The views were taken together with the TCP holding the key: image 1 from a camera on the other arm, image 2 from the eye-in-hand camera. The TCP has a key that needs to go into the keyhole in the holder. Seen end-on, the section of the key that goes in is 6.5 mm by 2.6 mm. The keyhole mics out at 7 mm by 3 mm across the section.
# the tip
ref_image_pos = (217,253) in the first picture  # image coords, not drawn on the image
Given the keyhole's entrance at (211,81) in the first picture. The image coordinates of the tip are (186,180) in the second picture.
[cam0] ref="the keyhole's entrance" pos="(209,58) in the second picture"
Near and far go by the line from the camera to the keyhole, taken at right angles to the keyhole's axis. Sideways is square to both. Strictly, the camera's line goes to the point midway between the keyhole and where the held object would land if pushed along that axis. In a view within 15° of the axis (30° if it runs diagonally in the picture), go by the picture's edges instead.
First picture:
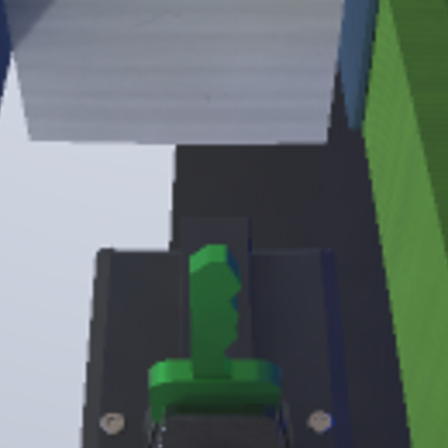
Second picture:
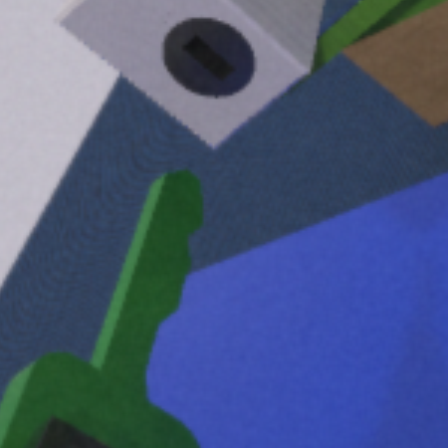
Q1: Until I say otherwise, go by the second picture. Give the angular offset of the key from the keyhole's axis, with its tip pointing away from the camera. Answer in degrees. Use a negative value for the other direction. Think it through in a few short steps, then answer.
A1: If it were straight, the key would be seen about 39° from end-on
It's seen about 39° from end-on
Its back end leans 39 - 39 = 0°
Answer: 0
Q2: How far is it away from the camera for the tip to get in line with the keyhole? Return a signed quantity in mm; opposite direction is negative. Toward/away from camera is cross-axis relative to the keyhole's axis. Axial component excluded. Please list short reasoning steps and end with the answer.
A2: The second picture: tip at (186,180), keyhole at (209,58)
The first picture: tip at (217,253), keyhole at (211,81)
Let g be the gap along the axis, d the offset away from the second picture's camera, and s the offset to the right in the second picture
s ≈ 1.8 mm
In the second picture it looks 14.1 mm out along the axis: 0.55 g + 0.84 d - 0.01 s = 14.1
In the first picture it looks 20.9 mm out along the axis: 0.66 g - 0.68 d + 0.33 s = 20.9
Solving: g = 28.7 mm, d = -2.0 mm
Answer: 2.0
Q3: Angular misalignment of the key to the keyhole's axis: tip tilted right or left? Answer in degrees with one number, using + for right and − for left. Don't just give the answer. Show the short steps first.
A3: Tip at (186,180)
30 mm back along its center line: (128,367)
If it were straight, that would be at (128,367)
The difference has a component of 0.0 px left
At about 10.79 px/mm, that's 0.0 / 10.79 = 0.0 mm
Its back end leans asin(0.0 / 30) = 0° that way
Answer: 0
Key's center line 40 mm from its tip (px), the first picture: (215,387)
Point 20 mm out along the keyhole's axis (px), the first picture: (210,194)
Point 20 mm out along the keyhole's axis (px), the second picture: (181,143)
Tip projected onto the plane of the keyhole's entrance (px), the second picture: (226,51)
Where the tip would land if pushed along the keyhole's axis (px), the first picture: (219,100)
